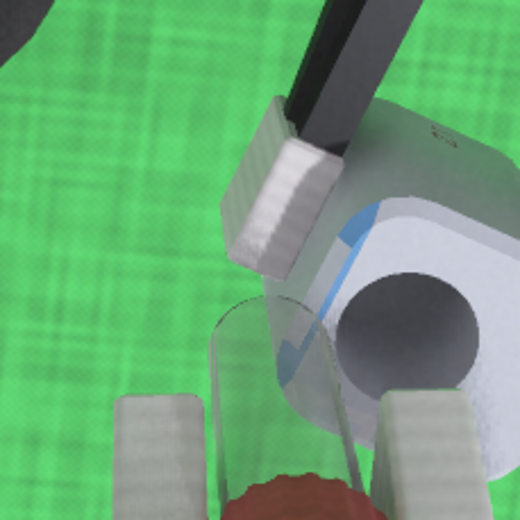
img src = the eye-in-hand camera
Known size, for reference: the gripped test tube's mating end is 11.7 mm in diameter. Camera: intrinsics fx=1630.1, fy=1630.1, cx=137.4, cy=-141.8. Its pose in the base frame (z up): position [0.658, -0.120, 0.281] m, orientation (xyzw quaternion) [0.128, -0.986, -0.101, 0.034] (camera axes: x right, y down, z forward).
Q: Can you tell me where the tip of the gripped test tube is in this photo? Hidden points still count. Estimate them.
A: (268, 348)
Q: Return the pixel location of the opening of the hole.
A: (407, 339)
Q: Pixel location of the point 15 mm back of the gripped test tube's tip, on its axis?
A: (281, 432)
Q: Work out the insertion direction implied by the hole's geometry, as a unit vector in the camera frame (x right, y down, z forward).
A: [0.01, -0.19, 0.98]
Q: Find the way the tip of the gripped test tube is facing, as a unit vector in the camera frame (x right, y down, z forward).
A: [0.01, -0.19, 0.98]
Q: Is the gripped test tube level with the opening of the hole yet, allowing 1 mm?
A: No
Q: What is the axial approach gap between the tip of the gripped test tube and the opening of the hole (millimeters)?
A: 8.2
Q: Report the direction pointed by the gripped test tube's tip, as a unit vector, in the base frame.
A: [-0.05, 0.01, -1.00]
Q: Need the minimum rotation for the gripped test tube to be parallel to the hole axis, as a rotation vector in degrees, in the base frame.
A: [0, 0, 0]
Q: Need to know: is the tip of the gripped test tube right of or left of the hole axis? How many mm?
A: 13.3 mm left
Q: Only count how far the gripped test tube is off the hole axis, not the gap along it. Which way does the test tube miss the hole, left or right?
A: left
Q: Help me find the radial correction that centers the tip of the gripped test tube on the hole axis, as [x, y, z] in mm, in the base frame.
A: [-14.9, -0.6, 0.8]
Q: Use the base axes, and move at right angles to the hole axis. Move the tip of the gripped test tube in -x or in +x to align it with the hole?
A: -x
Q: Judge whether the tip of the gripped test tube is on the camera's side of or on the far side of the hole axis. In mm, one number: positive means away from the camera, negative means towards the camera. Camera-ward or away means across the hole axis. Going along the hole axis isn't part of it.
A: -6.7
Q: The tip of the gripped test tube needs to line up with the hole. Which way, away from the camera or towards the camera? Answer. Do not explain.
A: Away
